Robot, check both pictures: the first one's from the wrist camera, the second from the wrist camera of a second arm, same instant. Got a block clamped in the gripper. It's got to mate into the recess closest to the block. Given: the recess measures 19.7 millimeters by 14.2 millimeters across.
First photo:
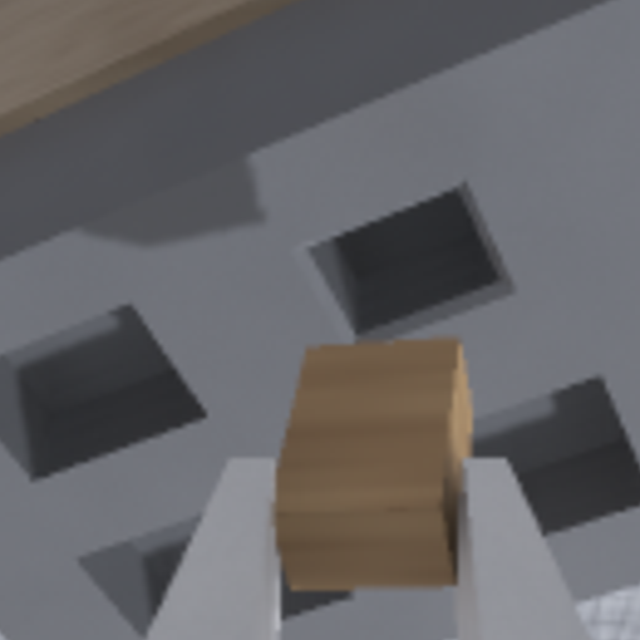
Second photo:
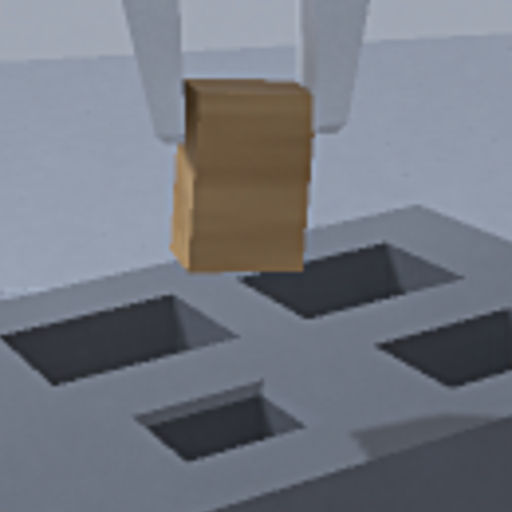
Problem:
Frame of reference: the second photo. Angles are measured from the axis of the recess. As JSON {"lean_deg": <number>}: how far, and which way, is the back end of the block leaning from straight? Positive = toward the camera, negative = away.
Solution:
{"lean_deg": -3}
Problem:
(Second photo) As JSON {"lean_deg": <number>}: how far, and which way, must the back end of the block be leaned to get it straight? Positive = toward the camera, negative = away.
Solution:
{"lean_deg": 3}
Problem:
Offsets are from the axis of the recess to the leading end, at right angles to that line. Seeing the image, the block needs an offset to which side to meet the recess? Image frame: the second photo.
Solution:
The left
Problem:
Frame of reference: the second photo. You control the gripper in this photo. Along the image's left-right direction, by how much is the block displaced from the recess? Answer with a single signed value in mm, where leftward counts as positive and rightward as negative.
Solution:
-2.2 mm
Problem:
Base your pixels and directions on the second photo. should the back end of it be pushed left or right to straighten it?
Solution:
left
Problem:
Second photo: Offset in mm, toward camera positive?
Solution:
2.2 mm
